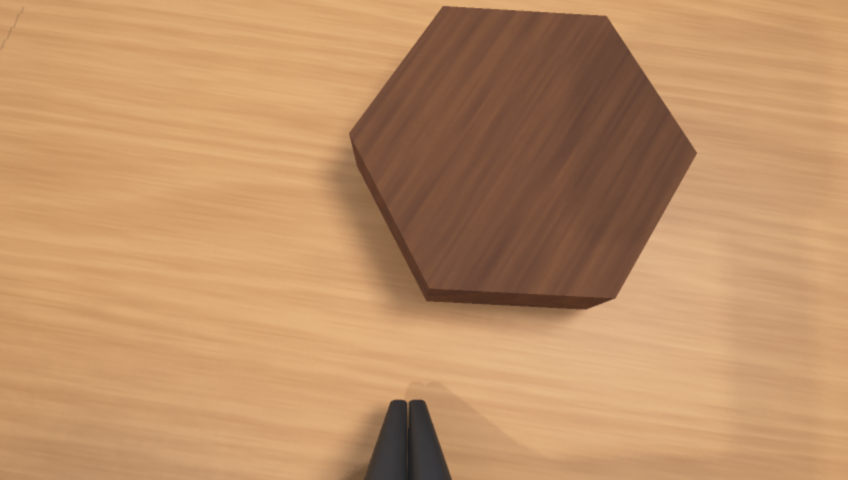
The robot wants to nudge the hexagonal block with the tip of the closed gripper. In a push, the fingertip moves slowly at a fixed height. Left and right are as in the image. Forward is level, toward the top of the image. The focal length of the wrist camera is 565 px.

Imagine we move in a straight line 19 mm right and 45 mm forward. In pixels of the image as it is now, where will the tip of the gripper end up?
[488, 224]

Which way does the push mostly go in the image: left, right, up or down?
up

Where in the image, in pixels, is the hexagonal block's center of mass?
[515, 160]

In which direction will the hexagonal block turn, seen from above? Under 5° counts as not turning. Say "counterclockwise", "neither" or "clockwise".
neither

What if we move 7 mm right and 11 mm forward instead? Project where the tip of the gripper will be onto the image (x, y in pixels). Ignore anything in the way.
[438, 364]

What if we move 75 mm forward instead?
[409, 110]

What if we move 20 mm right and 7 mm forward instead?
[495, 384]
